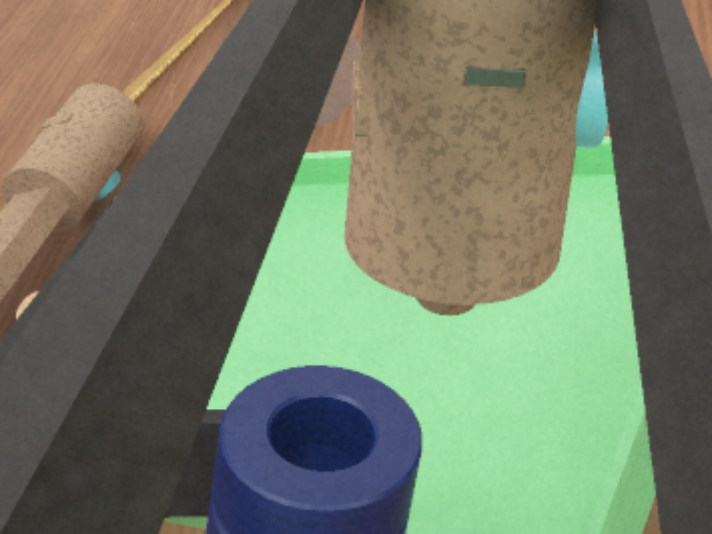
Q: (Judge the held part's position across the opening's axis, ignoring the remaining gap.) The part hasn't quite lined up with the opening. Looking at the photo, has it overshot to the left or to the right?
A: It has overshot to the right.

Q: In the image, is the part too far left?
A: No

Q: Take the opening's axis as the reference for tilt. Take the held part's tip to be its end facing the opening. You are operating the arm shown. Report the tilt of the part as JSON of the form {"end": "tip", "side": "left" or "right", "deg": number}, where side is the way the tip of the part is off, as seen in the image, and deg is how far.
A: {"end": "tip", "side": "right", "deg": 3.6}

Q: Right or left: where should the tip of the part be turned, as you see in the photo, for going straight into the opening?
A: left
